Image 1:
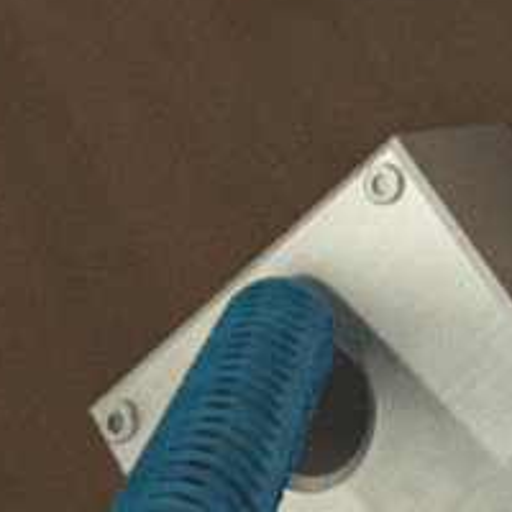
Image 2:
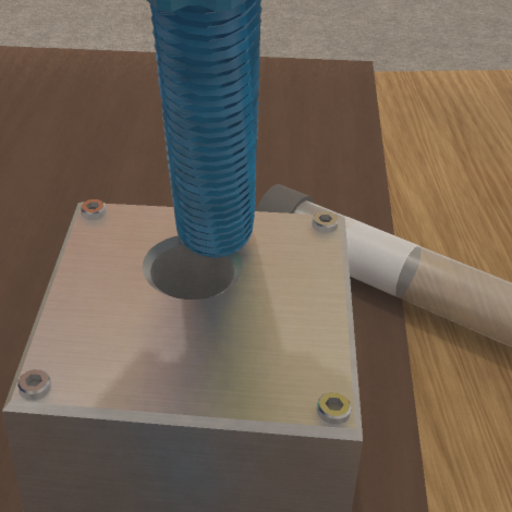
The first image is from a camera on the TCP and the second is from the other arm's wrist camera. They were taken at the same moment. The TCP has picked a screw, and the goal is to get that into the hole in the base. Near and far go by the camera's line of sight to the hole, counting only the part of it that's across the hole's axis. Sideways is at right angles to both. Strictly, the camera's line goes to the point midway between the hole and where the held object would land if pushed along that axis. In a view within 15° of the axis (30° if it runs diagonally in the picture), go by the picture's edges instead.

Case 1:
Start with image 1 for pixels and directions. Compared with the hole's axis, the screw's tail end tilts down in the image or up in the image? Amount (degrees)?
down, 20 degrees
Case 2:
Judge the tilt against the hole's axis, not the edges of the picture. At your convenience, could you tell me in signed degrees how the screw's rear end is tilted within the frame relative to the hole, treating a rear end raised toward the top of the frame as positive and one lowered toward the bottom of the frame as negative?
-20°
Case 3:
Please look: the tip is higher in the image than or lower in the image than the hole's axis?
higher
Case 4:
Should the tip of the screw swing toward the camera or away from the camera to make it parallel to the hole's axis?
toward
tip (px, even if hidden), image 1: (278, 332)
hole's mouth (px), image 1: (307, 410)
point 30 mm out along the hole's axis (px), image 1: (215, 464)
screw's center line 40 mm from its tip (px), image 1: (209, 481)
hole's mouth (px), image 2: (192, 265)
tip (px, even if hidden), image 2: (215, 225)
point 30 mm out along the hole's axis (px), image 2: (190, 162)
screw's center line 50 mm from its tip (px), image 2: (209, 96)
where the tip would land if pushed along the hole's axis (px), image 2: (214, 235)
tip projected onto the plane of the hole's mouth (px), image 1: (287, 328)
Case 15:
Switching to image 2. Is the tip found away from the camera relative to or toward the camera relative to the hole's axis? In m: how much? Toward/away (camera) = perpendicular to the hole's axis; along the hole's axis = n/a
away, 0.0115 m
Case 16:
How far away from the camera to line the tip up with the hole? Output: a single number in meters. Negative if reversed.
-0.0115
